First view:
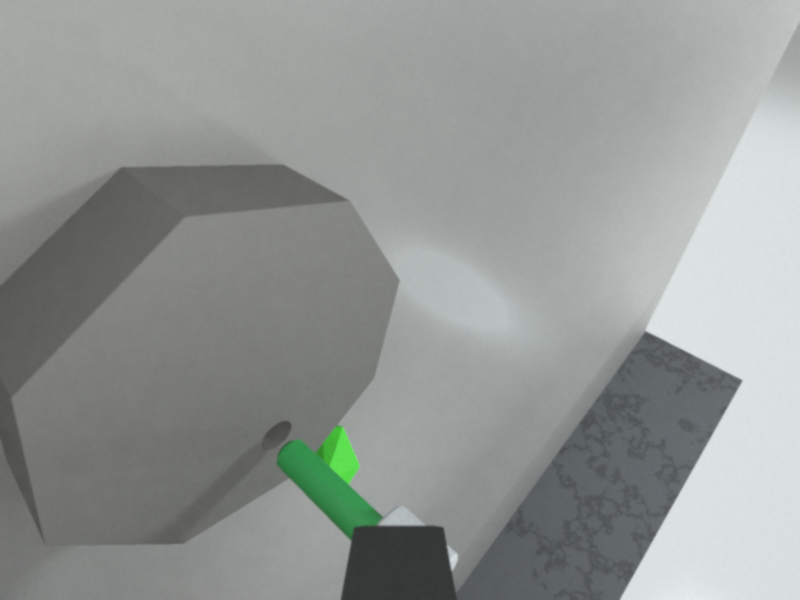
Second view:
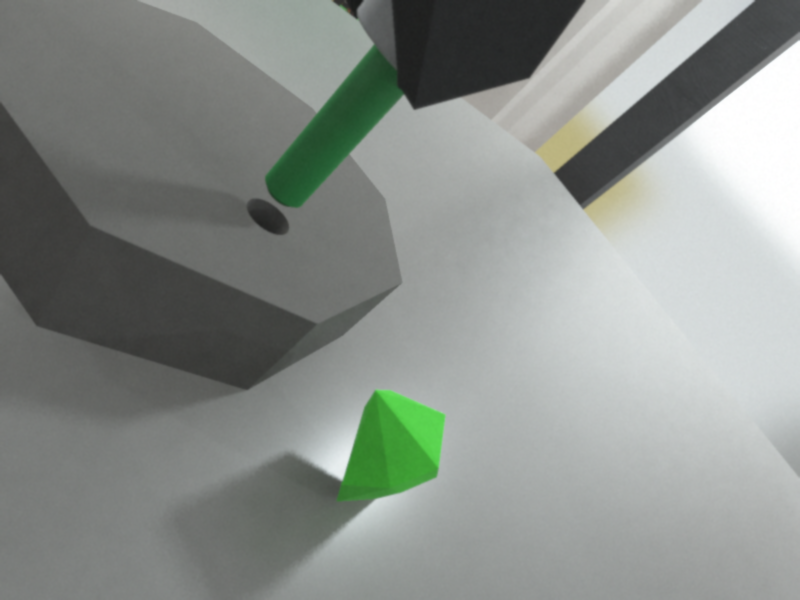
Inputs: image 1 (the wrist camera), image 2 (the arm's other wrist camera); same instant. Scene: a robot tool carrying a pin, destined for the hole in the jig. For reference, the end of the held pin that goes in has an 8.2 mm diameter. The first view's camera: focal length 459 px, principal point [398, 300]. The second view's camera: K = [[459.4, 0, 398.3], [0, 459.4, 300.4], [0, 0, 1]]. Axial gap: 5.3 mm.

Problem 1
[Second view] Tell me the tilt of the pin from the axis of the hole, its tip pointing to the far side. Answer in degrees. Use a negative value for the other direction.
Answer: 0
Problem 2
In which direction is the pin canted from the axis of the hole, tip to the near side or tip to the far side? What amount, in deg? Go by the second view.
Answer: 0°
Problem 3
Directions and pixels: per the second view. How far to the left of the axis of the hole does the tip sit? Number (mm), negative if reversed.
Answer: 0.8
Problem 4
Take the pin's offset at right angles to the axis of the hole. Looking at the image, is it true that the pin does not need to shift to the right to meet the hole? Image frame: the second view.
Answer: No
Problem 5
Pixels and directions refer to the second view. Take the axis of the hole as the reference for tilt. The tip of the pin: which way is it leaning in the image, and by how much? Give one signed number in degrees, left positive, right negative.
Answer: 2°
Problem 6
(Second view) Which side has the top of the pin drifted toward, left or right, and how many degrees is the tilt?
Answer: Right, 2°
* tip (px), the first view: [286, 449]
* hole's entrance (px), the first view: [276, 435]
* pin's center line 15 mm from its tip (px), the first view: [327, 489]
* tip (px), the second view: [280, 195]
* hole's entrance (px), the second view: [268, 216]
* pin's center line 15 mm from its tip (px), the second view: [331, 136]
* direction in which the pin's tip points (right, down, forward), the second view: [-0.70, 0.56, 0.45]
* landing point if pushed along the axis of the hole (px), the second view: [264, 214]
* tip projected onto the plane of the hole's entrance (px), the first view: [274, 436]
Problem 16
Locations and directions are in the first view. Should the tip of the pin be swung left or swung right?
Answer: It should be swung right.
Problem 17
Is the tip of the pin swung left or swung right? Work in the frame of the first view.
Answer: It's swung left.
